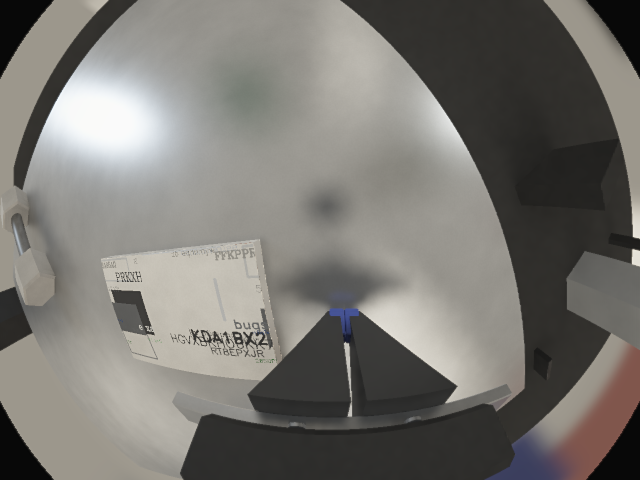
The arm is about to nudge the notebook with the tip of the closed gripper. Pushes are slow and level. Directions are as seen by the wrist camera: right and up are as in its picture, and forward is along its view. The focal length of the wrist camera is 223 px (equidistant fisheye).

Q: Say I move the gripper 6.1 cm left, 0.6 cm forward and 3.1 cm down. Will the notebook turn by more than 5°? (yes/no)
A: yes
